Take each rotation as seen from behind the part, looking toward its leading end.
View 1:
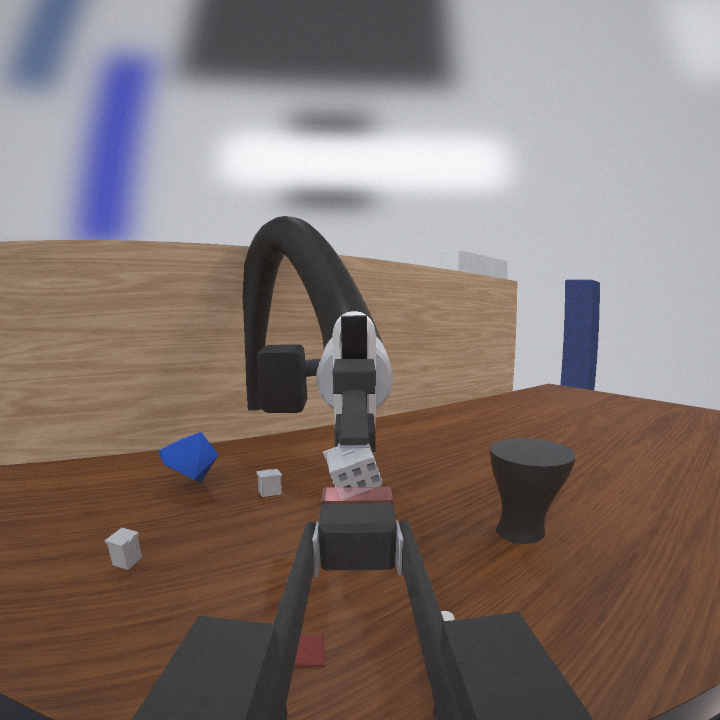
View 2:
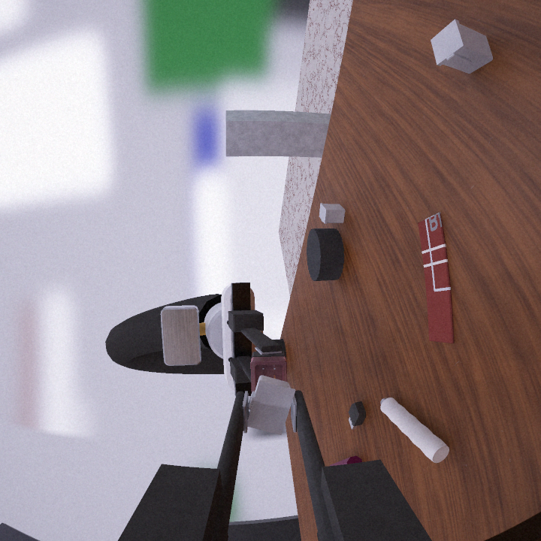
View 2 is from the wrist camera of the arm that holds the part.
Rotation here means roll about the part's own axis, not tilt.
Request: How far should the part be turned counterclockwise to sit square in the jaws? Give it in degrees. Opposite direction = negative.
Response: 17
